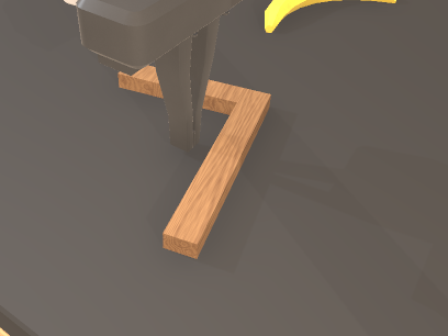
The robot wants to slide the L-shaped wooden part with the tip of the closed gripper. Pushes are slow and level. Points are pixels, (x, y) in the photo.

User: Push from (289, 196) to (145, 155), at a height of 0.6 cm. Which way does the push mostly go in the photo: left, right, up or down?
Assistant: left

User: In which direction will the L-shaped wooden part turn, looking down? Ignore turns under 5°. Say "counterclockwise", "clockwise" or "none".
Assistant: clockwise
